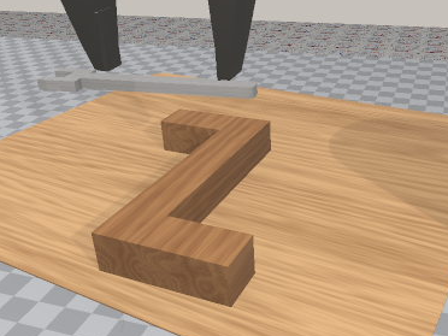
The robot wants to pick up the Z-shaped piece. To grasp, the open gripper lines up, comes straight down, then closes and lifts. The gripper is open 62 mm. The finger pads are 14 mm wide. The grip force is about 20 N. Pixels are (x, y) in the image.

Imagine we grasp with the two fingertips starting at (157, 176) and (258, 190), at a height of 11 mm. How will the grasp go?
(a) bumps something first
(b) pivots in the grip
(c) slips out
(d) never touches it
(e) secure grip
e
